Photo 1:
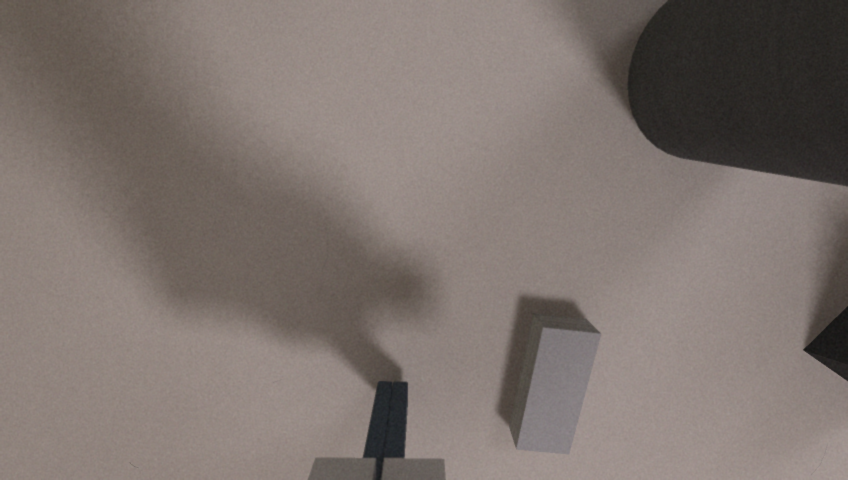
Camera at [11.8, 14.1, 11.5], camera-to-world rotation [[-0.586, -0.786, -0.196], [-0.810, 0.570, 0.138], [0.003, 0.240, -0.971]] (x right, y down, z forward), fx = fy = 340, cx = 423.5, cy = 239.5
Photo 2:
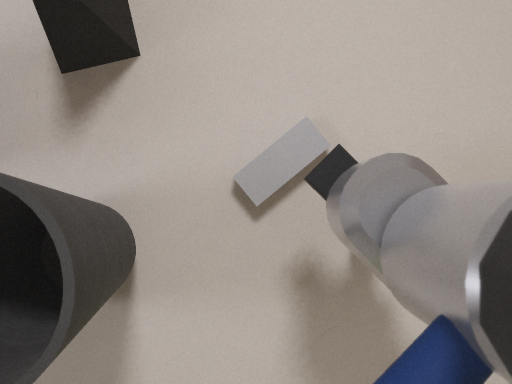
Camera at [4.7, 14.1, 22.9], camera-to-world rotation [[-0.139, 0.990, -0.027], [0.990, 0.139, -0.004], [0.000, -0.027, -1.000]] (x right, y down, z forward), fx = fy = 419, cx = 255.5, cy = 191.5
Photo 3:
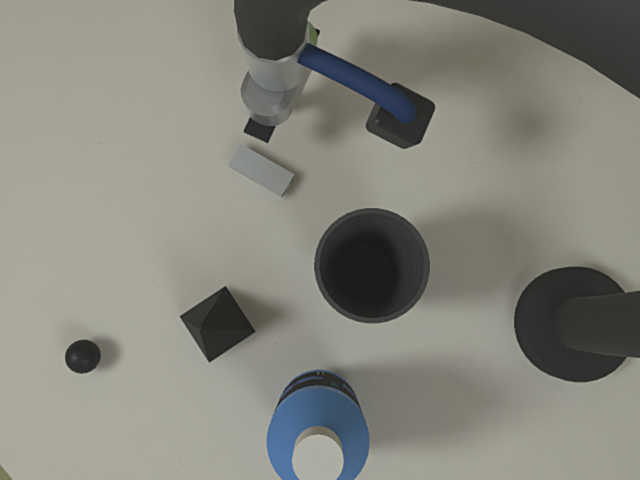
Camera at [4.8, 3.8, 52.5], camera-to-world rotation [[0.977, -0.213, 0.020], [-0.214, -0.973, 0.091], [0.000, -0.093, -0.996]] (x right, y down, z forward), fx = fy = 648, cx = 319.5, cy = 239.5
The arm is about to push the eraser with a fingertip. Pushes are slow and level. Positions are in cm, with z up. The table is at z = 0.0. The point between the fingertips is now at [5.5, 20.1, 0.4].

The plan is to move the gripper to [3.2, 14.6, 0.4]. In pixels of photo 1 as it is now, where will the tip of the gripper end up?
[549, 358]

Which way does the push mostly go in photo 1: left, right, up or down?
right

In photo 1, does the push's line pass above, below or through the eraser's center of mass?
Above it

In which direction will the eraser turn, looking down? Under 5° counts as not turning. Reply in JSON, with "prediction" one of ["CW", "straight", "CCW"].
{"prediction": "CW"}
